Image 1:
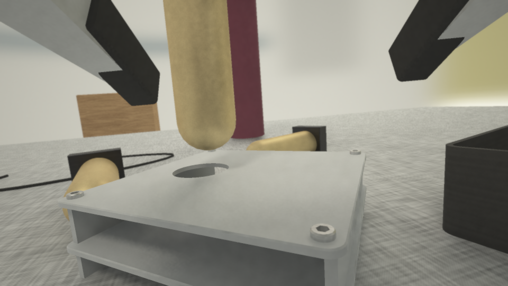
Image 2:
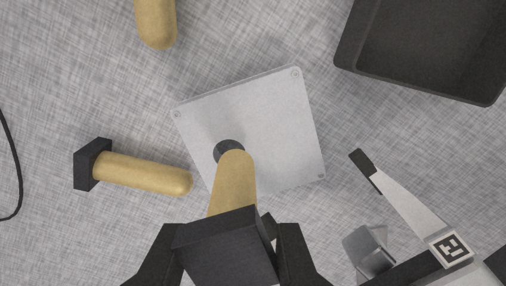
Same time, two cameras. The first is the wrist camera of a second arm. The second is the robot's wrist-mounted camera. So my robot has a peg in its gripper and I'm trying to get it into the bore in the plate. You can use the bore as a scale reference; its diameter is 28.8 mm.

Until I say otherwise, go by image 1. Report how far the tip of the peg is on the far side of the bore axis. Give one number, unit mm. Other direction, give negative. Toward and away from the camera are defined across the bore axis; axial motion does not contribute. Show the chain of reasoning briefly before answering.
Image 1: tip at (209, 149), bore at (201, 169)
Image 2: tip at (236, 158), bore at (229, 154)
Let g be the gap along the axis, d the offset away from image 1's camera, and s the offset to the right in image 1
s ≈ 5.2 mm
In image 1 it looks 9.5 mm out along the axis: 0.97 g + 0.23 d = 9.5
In image 2 it looks 6.5 mm across the axis (right is positive): -0.91 d + 0.41 s = 6.5
Solving: g = 10.9 mm, d = -4.8 mm
=> -4.8

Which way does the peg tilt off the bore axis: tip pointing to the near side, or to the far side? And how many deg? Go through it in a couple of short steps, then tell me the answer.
Tip at (209, 149)
50 mm back along its center line: (199, 44)
If it were straight, that would be at (199, 44)
The difference has a component of 0.0 px to the far side
At about 0.52 px/mm, that's 0.0 / 0.52 = 0.0 mm
Its tail end leans asin(0.0 / 50) = 0° that way
=> 0 degrees

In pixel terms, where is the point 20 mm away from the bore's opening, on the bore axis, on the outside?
(197, 131)

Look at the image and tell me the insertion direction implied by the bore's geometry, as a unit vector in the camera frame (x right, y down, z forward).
[0.07, 0.99, 0.15]

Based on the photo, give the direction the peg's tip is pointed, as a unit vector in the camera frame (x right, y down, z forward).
[0.07, 0.99, 0.15]

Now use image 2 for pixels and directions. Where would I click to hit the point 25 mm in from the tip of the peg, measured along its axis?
(235, 174)

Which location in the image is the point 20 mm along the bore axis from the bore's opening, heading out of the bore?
(227, 166)

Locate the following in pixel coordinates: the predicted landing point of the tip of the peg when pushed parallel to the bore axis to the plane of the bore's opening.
(237, 152)

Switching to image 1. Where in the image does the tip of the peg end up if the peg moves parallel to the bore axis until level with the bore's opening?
(211, 170)
